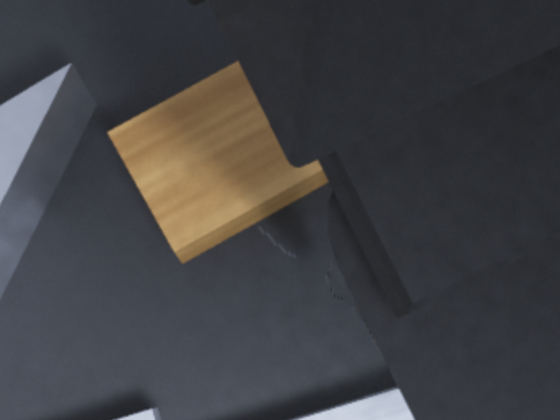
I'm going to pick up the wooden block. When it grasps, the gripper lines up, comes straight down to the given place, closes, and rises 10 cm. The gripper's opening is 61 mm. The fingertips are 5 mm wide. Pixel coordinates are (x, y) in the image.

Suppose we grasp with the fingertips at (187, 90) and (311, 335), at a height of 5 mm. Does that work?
Yes.
